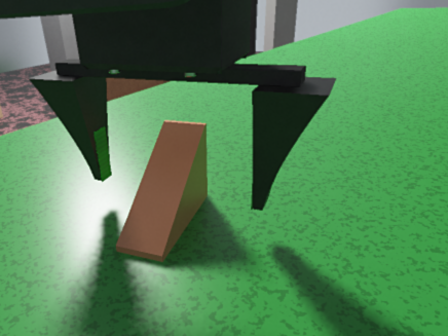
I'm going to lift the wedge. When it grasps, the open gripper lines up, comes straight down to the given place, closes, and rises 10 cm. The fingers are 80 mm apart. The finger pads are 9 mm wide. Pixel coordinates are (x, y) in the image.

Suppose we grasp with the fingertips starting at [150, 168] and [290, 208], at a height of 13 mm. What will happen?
It's held firmly, and lifts cleanly.
